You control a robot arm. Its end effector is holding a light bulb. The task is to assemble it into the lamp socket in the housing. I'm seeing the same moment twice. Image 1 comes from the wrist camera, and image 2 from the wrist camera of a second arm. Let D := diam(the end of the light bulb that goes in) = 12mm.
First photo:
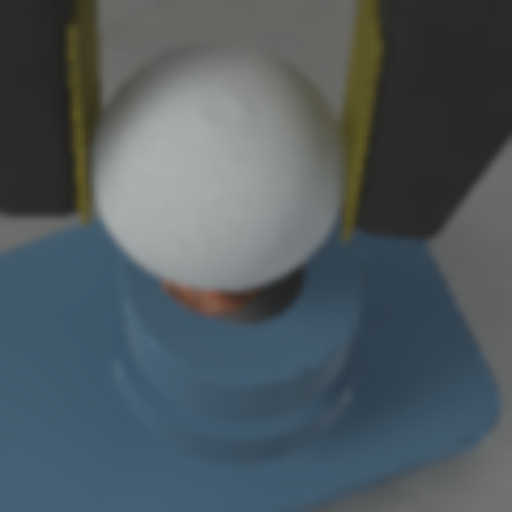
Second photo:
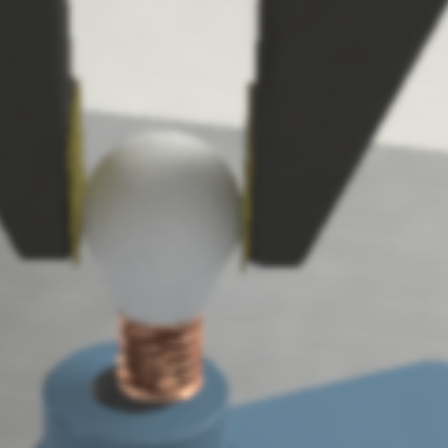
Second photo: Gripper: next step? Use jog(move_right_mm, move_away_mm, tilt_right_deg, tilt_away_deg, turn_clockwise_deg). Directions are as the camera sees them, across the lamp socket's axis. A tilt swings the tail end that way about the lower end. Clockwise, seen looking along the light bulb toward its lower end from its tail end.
jog(-3.3, 0.0, 0, -6, 0)
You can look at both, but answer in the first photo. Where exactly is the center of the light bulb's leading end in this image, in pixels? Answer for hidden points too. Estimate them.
(213, 265)
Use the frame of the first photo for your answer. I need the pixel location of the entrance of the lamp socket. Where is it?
(244, 269)
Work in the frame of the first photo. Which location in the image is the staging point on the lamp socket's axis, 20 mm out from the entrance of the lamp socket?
(254, 177)
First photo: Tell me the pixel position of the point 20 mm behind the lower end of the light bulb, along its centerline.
(217, 191)
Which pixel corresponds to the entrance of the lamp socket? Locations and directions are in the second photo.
(136, 387)
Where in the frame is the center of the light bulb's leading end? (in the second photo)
(159, 383)
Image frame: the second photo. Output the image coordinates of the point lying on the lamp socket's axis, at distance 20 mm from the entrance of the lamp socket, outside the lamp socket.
(136, 262)
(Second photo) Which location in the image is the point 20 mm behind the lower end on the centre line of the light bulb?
(161, 252)
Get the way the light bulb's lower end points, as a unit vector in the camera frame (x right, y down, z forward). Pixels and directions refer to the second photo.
[-0.01, 0.94, 0.35]
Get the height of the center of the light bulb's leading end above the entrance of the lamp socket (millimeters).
0.7
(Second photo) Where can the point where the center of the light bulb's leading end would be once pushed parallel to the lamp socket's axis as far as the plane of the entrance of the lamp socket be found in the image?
(159, 387)
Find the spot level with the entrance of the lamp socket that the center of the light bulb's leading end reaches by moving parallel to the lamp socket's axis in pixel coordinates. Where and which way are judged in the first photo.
(213, 268)
